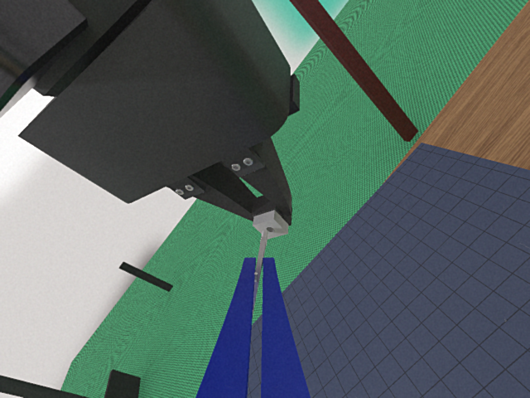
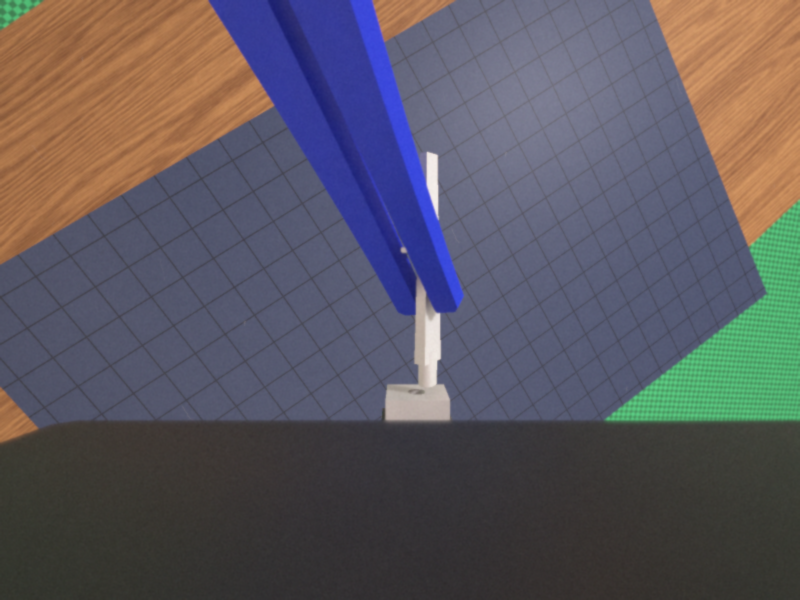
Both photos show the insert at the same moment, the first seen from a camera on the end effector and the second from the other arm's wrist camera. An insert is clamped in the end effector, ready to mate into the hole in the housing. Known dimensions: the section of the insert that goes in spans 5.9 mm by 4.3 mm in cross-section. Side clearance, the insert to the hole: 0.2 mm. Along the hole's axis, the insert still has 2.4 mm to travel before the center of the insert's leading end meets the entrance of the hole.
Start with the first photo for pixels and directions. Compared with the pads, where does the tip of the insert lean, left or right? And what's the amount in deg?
Right, 8.3°
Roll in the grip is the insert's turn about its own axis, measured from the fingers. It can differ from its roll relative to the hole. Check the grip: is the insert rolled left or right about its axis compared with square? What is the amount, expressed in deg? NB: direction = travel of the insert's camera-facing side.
Right, 1.0°
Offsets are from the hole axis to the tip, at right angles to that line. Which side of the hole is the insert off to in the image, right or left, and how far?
Left, 3.2 mm
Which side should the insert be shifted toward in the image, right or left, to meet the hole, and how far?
Right, 3.2 mm
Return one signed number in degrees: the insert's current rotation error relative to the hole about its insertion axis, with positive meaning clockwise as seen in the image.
33.9
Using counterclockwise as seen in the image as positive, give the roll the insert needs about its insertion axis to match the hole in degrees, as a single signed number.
33.9
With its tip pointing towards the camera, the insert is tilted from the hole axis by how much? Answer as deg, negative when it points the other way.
-3.6
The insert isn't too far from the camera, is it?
Yes, it is.
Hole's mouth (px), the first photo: (270, 229)
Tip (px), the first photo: (265, 232)
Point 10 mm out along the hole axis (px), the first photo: (269, 242)
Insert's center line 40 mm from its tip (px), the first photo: (255, 287)
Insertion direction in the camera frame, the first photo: [0.10, -0.76, 0.64]
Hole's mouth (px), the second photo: (416, 391)
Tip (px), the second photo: (427, 384)
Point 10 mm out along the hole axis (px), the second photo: (416, 356)
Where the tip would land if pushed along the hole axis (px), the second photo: (427, 392)
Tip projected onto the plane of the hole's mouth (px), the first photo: (265, 229)
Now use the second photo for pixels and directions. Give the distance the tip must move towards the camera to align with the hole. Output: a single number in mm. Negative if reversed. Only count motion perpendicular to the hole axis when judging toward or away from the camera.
-1.2
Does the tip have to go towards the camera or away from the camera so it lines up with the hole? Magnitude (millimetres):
Away, 1.2 mm
